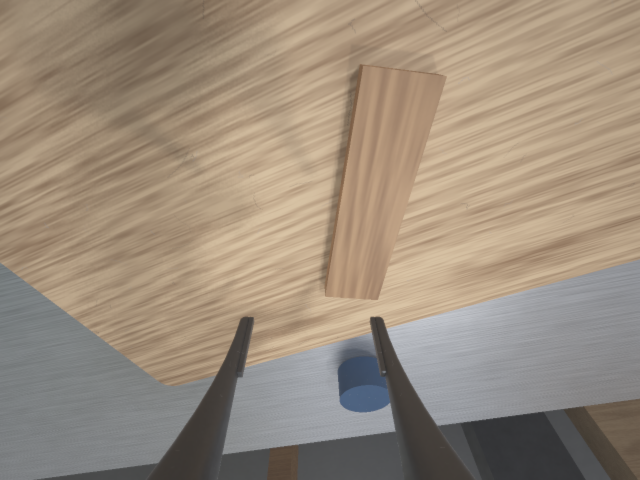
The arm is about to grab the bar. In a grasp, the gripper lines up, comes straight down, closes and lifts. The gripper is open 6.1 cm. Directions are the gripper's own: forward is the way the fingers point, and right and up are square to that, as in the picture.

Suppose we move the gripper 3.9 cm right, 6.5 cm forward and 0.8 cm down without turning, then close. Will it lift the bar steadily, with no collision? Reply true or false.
false
